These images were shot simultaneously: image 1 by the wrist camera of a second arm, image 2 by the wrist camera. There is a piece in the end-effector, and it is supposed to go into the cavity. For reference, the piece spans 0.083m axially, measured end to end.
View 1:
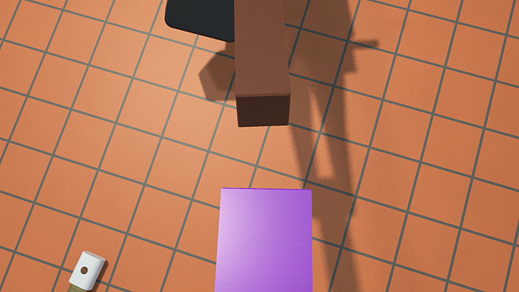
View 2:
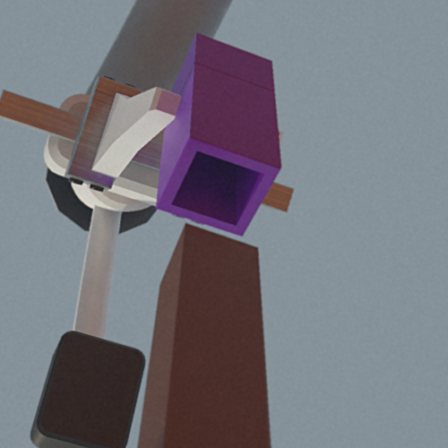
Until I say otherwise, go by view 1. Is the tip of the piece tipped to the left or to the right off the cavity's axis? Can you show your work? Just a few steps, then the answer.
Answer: Tip at (263,111)
30 mm back along its center line: (259,39)
If it were straight, that would be at (265,28)
The difference has a component of 6.4 px to the left
At about 3.08 px/mm, that's 6.4 / 3.08 = 2.1 mm
Its tail end leans asin(2.1 / 30) = 4° that way, so its tip points to the right
Answer: right
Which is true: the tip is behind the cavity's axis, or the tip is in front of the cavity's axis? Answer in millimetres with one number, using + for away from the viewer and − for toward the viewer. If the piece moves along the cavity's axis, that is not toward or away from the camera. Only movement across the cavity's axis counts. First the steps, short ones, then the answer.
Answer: View 1: tip at (263,111), cavity at (267,200)
View 2: tip at (208,264), cavity at (217,189)
Let g be the gap along the axis, d the offset away from view 1's camera, and s the offset to the right in view 1
s ≈ -1.8 mm
In view 1 it looks 25.9 mm out along the axis: 0.96 g - 0.28 d = 25.9
In view 2 it looks 15.4 mm out along the axis: 0.6 g - 0.75 d + 0.27 s = 15.4
Solving: g = 27.1 mm, d = 0.5 mm
Answer: 0.5
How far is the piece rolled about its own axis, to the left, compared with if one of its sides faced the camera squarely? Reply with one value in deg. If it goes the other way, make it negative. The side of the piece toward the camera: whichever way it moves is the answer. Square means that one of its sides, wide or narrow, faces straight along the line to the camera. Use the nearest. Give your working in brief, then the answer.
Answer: Across its tip, its midline runs from (238,112) to (288,111)
Square to the camera, that would run from (238,113) to (288,110)
So it's rolled about 2° to the right
Answer: -2
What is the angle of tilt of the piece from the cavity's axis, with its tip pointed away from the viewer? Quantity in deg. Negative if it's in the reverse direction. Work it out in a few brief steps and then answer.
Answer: Tip at (263,111)
30 mm back along its center line: (259,39)
If it were straight, that would be at (265,28)
The difference has a component of 10.1 px away from the viewer
At about 1.88 px/mm, that's 10.1 / 1.88 = 5.4 mm
Its tail end leans asin(5.4 / 30) = 10° that way, so its tip points toward the viewer
Answer: -10
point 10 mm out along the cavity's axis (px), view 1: (268,165)
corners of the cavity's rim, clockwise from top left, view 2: (197,150), (264,174), (236,225), (171,204)
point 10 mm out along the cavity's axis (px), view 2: (216,216)
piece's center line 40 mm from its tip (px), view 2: (202,394)
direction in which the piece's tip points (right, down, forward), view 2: [0.04, -0.44, 0.90]
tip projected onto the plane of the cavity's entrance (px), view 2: (210,185)
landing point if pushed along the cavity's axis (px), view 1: (260,200)
